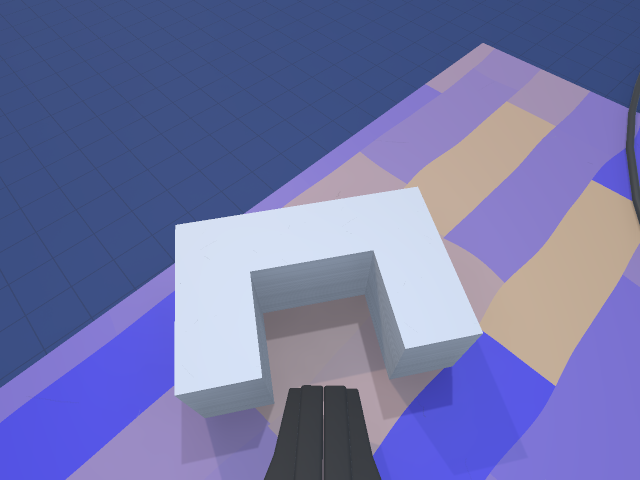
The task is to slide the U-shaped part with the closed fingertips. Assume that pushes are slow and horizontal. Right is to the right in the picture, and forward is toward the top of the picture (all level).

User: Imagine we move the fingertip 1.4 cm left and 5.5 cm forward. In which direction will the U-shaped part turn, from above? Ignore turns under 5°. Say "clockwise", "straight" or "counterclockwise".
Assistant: clockwise
